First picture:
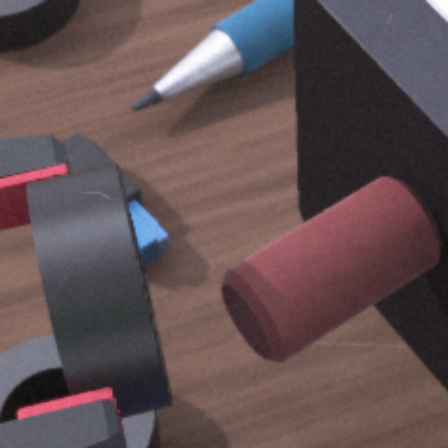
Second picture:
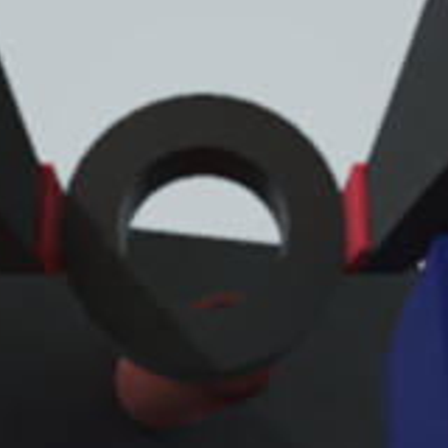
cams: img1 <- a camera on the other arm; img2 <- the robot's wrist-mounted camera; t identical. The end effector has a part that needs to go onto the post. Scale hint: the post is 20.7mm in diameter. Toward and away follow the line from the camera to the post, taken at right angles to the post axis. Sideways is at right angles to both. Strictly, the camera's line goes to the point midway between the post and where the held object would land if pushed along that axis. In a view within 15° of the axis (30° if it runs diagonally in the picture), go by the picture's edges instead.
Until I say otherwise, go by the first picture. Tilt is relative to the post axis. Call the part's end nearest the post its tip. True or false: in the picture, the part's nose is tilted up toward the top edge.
False
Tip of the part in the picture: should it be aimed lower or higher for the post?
higher
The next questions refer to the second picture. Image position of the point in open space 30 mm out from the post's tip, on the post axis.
(306, 308)
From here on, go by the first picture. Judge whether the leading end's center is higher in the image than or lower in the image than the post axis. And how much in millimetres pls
15.9 mm higher
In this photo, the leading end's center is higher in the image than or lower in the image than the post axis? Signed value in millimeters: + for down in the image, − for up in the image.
-15.9
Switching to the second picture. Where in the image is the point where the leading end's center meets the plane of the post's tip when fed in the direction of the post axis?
(175, 272)
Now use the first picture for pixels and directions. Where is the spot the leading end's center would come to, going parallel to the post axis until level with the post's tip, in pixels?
(209, 245)
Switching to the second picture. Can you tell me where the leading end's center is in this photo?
(203, 251)
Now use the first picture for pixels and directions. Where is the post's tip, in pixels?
(245, 321)
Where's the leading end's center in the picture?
(145, 283)
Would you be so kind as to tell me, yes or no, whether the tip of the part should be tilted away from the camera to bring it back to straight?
Yes
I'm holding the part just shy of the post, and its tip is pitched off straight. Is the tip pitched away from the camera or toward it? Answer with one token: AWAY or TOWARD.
TOWARD
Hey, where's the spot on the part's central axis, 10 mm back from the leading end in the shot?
(91, 296)
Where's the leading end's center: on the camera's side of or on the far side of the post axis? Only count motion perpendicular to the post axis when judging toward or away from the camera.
camera's side
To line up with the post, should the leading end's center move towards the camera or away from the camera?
away
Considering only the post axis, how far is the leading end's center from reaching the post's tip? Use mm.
13.9 mm
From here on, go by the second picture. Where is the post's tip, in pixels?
(232, 345)
